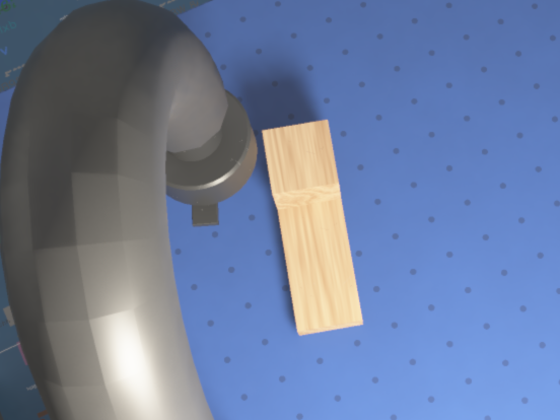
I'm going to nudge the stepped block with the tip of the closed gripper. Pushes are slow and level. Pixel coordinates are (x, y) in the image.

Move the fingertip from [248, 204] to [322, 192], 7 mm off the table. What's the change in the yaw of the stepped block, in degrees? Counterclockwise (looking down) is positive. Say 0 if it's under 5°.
-22
